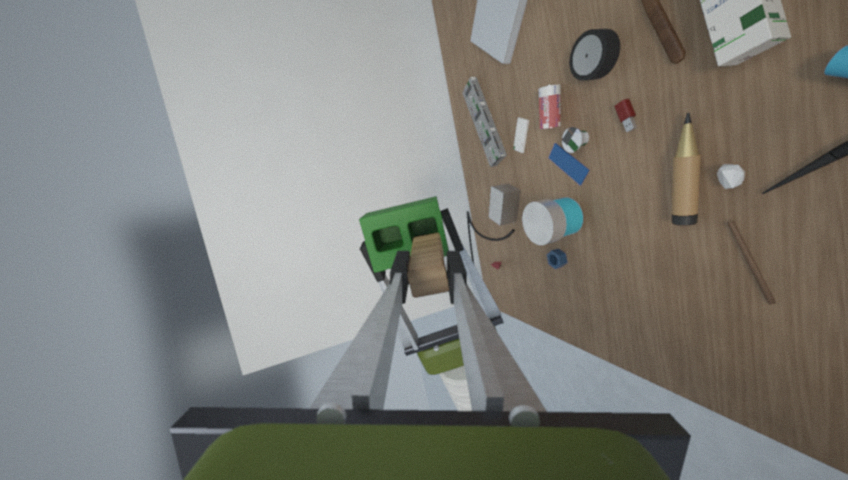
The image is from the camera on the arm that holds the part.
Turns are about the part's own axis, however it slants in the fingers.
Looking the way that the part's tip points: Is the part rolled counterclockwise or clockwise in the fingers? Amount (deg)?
counterclockwise, 12°
